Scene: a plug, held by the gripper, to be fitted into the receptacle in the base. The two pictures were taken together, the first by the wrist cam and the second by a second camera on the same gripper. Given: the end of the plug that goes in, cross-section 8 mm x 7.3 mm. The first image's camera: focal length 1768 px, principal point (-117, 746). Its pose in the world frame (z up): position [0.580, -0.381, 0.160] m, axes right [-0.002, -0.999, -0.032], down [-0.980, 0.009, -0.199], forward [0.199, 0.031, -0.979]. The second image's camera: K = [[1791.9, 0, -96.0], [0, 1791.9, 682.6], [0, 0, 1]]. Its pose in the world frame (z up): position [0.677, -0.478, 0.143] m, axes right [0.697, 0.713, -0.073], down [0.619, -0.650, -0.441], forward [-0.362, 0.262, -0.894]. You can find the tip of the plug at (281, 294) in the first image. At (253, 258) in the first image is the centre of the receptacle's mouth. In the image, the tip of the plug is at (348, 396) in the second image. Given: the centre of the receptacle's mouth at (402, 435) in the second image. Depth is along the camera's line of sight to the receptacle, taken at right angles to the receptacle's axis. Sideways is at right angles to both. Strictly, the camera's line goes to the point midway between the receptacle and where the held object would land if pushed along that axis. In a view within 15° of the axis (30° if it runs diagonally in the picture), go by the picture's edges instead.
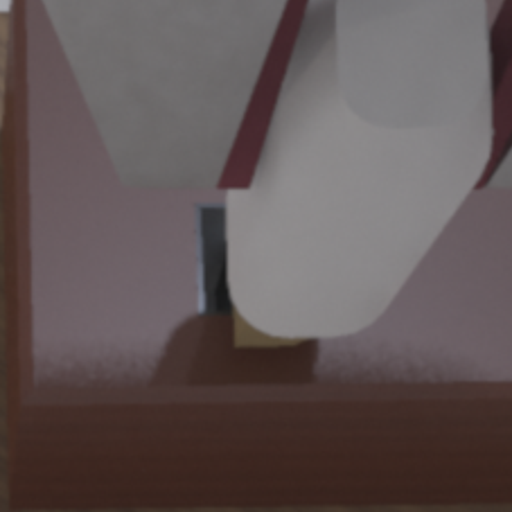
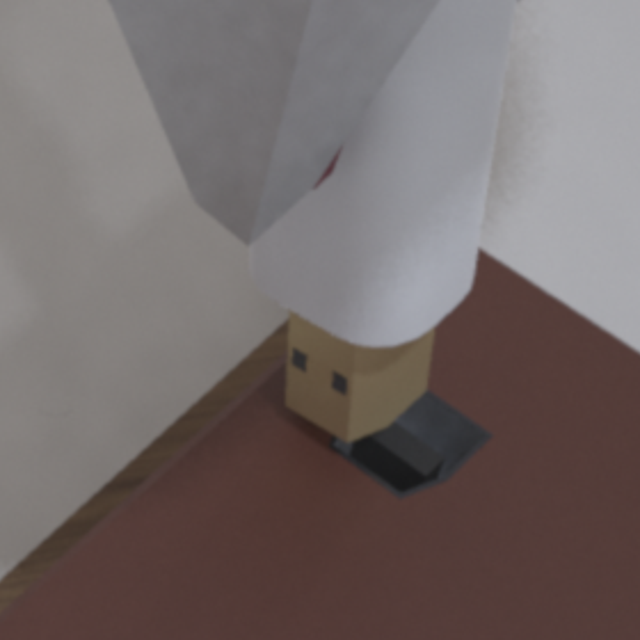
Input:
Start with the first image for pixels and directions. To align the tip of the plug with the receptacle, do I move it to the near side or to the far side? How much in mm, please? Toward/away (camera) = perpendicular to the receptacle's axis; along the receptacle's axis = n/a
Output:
Far side, 3.3 mm
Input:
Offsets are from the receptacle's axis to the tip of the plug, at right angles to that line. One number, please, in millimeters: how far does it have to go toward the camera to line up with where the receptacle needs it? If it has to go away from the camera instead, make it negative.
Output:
-3.3 mm
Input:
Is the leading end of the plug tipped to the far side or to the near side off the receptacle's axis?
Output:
Far side
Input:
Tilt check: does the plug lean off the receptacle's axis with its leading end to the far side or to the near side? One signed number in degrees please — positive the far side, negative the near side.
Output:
8.3
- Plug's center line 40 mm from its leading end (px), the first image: (399, 62)
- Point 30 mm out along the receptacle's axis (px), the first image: (337, 29)
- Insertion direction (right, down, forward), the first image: [0.03, 0.20, 0.98]
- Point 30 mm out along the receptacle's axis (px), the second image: (493, 144)
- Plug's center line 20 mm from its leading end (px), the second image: (366, 182)
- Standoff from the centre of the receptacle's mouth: 2.4 mm
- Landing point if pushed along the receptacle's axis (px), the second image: (343, 415)
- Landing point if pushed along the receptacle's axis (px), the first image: (275, 308)
